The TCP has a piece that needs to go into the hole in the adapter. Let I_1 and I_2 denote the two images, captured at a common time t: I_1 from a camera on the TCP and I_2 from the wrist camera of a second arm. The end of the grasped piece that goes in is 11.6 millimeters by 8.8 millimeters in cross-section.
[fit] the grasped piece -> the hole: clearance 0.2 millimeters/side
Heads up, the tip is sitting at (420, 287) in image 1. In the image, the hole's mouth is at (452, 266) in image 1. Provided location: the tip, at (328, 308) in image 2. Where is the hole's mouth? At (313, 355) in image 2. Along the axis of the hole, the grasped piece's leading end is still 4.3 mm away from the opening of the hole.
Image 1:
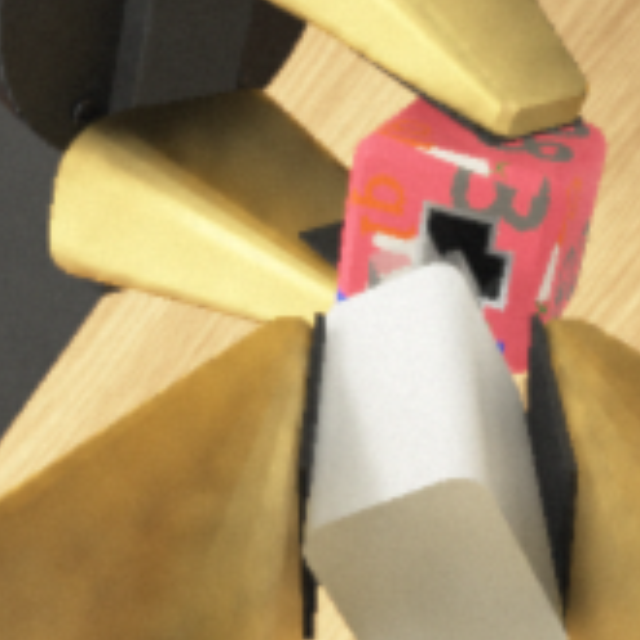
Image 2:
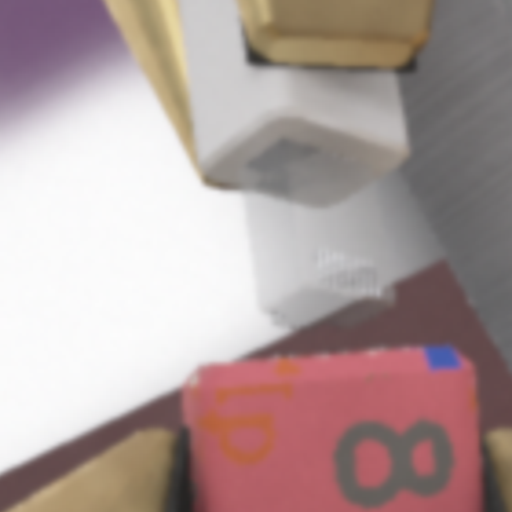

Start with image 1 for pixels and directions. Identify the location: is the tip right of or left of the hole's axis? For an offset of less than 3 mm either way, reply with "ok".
ok
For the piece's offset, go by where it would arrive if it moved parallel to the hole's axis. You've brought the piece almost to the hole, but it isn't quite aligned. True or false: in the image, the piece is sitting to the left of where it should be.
True
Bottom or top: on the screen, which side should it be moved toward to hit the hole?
top
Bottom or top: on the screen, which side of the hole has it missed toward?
bottom
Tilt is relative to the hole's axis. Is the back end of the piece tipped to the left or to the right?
right
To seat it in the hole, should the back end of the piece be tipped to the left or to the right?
left
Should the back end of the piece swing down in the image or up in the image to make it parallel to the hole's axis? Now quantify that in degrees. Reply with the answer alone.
2.3° up
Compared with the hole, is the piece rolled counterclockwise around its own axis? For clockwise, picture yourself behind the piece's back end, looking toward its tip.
yes
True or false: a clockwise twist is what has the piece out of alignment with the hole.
False
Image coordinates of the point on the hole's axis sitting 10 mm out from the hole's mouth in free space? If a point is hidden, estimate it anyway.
(421, 302)
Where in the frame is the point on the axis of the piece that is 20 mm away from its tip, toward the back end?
(425, 386)
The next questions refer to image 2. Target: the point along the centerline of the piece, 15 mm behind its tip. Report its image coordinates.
(306, 166)
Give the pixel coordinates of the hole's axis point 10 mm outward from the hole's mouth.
(305, 249)
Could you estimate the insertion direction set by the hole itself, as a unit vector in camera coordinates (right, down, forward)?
[0.08, 1.00, 0.05]
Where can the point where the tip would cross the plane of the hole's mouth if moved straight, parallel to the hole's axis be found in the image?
(331, 354)
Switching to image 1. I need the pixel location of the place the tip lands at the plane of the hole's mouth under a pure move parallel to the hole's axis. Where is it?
(433, 272)
